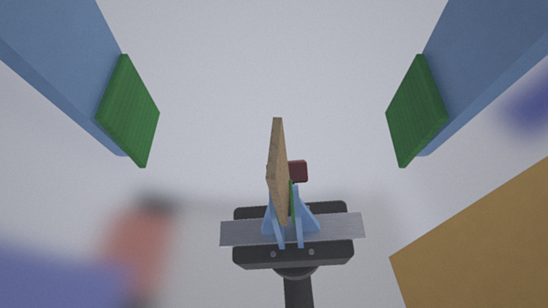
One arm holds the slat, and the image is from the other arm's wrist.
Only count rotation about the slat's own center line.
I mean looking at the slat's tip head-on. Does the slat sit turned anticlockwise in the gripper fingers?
no
